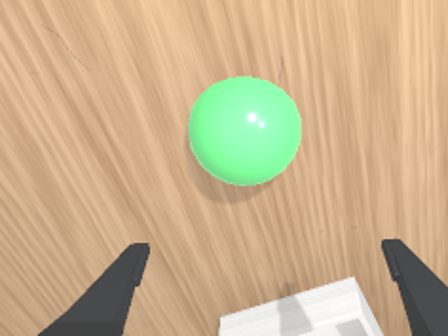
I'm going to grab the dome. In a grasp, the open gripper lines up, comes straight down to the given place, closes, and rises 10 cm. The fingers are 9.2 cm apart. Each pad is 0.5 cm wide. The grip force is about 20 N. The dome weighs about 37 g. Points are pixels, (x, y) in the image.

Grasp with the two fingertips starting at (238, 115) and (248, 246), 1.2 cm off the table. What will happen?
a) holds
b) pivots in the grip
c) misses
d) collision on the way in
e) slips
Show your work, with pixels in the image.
Way in: a finger hits the dome at (240, 127).
Answer: d
